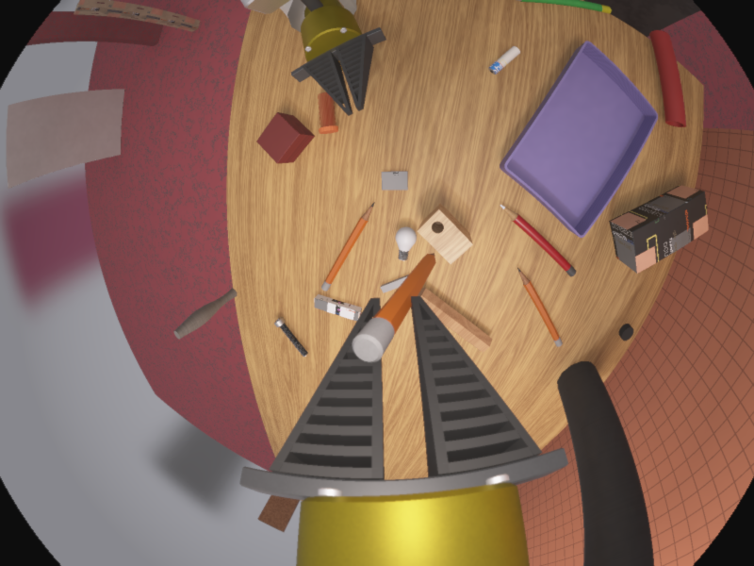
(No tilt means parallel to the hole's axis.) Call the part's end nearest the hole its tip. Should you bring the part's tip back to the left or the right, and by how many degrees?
The left, 5°
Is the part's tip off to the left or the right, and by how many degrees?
The right, 5°
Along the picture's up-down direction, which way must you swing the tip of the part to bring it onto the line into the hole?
Upward
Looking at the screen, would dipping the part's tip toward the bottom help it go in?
No
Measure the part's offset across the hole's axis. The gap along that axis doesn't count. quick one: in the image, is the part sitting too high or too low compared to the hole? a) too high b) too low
b
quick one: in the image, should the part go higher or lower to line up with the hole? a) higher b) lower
a
